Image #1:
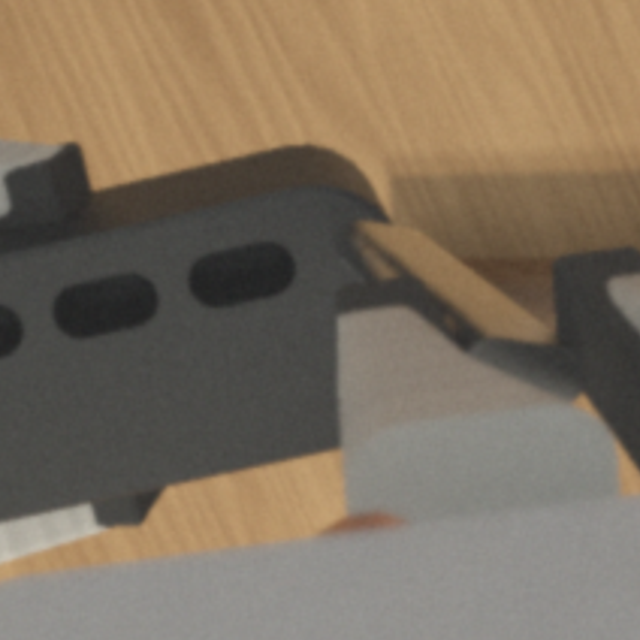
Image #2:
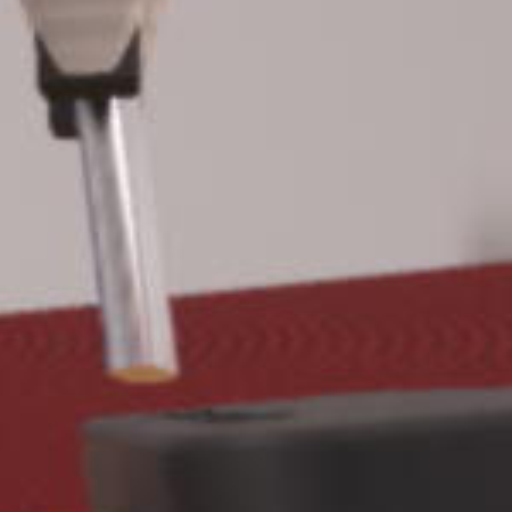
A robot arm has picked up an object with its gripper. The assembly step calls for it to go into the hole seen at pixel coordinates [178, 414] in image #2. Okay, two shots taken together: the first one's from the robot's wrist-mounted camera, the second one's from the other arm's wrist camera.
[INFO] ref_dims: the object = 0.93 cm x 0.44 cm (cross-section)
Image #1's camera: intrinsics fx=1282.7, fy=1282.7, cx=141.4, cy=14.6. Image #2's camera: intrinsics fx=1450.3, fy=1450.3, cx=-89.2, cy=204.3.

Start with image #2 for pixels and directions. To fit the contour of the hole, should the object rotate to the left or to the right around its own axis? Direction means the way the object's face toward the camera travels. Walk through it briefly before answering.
Across its leading end, its midline runs from (120, 378) to (167, 370)
Matched to the hole, that would run from (118, 376) to (168, 372)
So it's rolled about 25° to the left
Final answer: Right
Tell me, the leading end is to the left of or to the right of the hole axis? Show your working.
Leading end at (143, 374), hole at (178, 414)
Gap along the axis ≈ 3.4 mm
Pushed straight in, it lands at (148, 413)
Its miss has a component of 30.0 px to the left
Scale that way ≈ 12.36 px/mm
Offset = 30.0 / 12.36 = 2.4 mm
Final answer: Left
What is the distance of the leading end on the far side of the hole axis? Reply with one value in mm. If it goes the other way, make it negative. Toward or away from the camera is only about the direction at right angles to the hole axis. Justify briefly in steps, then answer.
Image #2: leading end at (143, 374), hole at (178, 414)
Image #1: leading end at (383, 247), hole at (241, 275)
Let g be the gap along the axis, d the offset away from image #2's camera, and s the offset to the right in image #2
s ≈ -2.4 mm
In image #2 it looks 3.7 mm out along the axis: 1.0 g + 0.02 d = 3.7
In image #1 it looks 13.5 mm across the axis (right is positive): 1.0 d - 0.01 s = 13.5
Solving: g = 3.4 mm, d = 13.5 mm
Final answer: 13.5
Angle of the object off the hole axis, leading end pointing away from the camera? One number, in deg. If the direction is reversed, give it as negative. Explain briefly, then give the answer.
If it were straight, the object would be seen about 90° from end-on
It's seen about 100° from end-on
Its rear end leans 100 - 90 = 10° further from the camera, so its leading end points nearer to the camera
Final answer: -10
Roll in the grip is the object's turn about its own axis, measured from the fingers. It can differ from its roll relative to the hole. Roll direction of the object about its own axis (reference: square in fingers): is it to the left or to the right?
Left
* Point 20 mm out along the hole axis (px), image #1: (251, 356)
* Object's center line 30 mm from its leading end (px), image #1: (517, 364)
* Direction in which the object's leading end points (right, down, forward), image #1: [-0.13, -0.10, 0.99]
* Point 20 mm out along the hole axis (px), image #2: (148, 159)
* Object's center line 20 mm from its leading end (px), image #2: (115, 158)
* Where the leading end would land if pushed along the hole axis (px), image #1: (377, 236)
